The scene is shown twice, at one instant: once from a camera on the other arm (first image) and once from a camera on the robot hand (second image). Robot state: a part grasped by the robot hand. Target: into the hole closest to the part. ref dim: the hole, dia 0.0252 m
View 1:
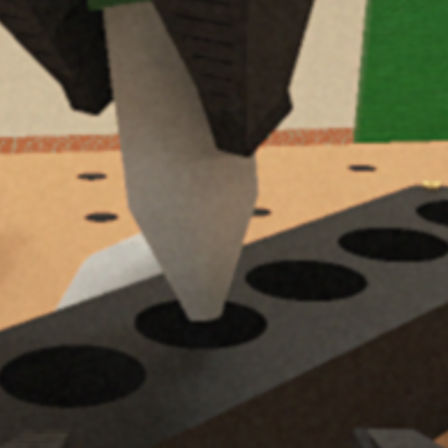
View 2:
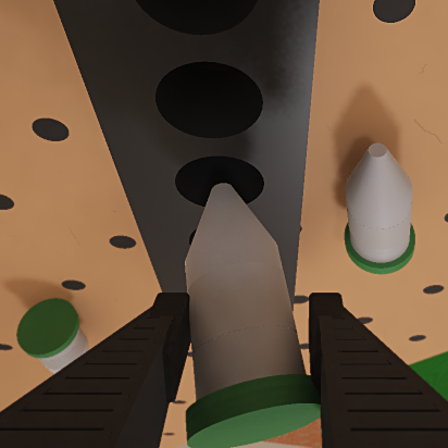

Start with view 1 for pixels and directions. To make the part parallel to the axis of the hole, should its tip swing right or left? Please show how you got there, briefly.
Tip at (204, 316)
30 mm back along its center line: (188, 151)
If it were straight, that would be at (209, 154)
The difference has a component of 21.0 px left
At about 5.67 px/mm, that's 21.0 / 5.67 = 3.7 mm
Its rear end leans asin(3.7 / 30) = 7° that way, so its tip points right
Final answer: left
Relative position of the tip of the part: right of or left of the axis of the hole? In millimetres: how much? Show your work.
Tip at (204, 316), hole at (200, 322)
Gap along the axis ≈ 0.7 mm
Pushed straight in, it lands at (204, 319)
Its miss has a component of 4.0 px right
Scale that way ≈ 5.31 px/mm
Offset = 4.0 / 5.31 = 0.8 mm
Final answer: 0.8 mm right
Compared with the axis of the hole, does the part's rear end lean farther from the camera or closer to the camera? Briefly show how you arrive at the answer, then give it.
If it were straight, the part would be seen about 68° from end-on
It's seen about 75° from end-on
Its rear end leans 75 - 68 = 7° farther from the camera, so its tip points closer to the camera
Final answer: farther
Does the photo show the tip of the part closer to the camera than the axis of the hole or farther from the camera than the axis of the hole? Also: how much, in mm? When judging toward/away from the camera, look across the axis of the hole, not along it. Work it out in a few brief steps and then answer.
View 1: tip at (204, 316), hole at (200, 322)
View 2: tip at (221, 189), hole at (220, 184)
Let g be the gap along the axis, d the offset away from view 1's camera, and s the offset to the right in view 1
s ≈ 0.8 mm
In view 1 it looks 1.2 mm out along the axis: 0.93 g + 0.38 d = 1.2
In view 2 it looks 0.6 mm across the axis (right is positive): 0.75 d - 0.67 s = 0.6
Solving: g = 0.7 mm, d = 1.5 mm
Final answer: 1.5 mm farther
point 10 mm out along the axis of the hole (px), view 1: (201, 271)
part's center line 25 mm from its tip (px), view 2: (234, 269)
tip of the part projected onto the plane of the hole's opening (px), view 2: (222, 187)
